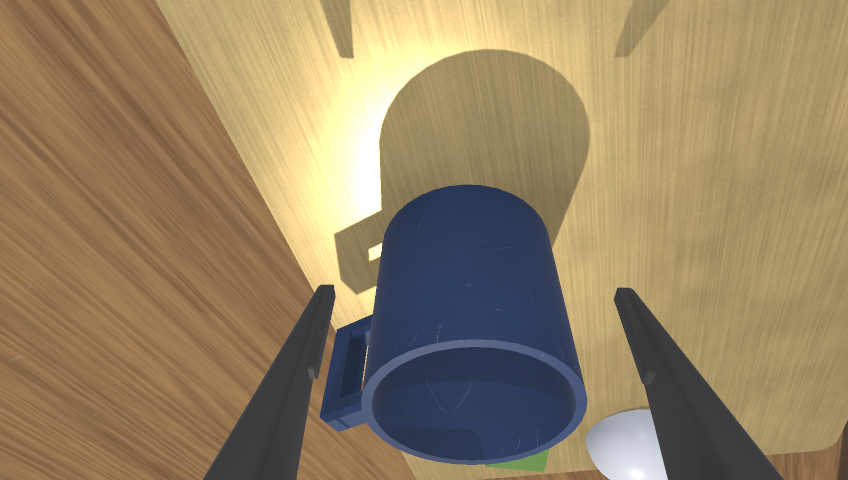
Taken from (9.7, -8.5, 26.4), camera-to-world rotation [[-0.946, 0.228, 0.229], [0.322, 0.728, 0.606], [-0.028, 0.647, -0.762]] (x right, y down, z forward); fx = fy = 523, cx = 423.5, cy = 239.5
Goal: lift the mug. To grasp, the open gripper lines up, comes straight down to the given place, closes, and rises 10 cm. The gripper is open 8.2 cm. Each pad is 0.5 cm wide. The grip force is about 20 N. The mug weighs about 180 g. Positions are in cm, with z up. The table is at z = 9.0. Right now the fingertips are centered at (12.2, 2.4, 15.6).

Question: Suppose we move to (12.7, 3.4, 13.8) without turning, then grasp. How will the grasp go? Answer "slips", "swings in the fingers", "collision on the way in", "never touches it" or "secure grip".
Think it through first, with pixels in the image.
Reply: Open fingertips: (341, 274) and (587, 277)
Their height above the table: 4.8 cm
Way in: clear.
The fingers overlap it by 3.0 cm from their tips.
They meet a corner or a slope.
That's too steep for friction to hold.
Answer: slips
